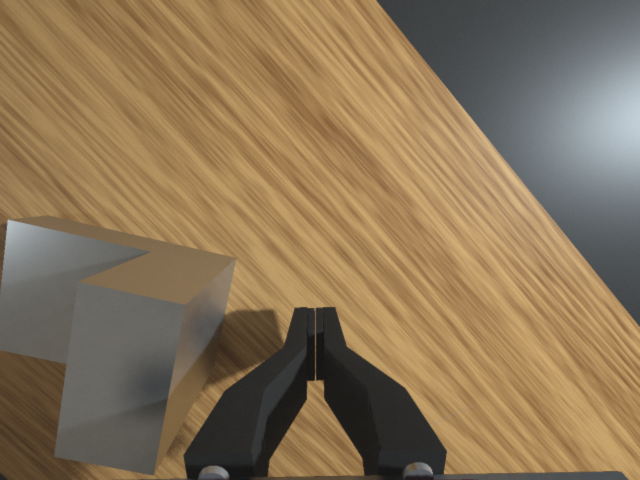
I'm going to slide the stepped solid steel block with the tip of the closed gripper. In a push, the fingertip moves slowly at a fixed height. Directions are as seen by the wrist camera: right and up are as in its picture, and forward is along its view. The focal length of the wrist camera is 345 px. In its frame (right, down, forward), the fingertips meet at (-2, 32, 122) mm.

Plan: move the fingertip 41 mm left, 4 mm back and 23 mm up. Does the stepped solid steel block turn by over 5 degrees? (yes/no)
yes
